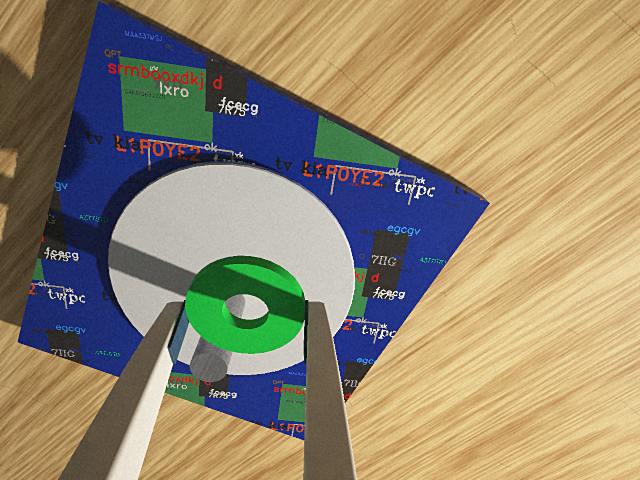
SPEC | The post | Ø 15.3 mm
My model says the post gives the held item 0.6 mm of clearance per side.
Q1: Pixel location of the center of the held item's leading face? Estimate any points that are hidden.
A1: (247, 302)

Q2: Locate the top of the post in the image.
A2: (208, 367)

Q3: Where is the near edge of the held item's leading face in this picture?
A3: (262, 257)

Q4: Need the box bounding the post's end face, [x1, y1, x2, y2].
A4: [189, 353, 227, 382]

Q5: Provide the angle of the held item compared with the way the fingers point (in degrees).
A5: 4°

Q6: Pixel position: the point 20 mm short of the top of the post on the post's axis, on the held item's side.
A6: (195, 407)

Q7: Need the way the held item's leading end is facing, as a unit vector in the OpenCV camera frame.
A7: [0.00, -0.54, 0.84]

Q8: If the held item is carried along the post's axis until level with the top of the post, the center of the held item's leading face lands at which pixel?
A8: (248, 298)

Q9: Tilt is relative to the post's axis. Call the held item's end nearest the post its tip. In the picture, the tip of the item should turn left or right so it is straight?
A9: right

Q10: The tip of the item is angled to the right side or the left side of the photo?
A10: It is angled to the left side.

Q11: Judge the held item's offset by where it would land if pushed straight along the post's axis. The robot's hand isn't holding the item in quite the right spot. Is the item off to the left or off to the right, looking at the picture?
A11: It's off to the right.

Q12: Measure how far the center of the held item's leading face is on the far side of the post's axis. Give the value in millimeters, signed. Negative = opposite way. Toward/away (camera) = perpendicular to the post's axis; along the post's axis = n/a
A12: -38

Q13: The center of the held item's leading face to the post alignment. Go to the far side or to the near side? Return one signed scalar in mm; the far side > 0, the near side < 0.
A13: 38

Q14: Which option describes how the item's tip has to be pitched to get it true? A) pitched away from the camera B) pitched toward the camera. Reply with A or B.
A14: A

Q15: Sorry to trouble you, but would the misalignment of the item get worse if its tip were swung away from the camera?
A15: No
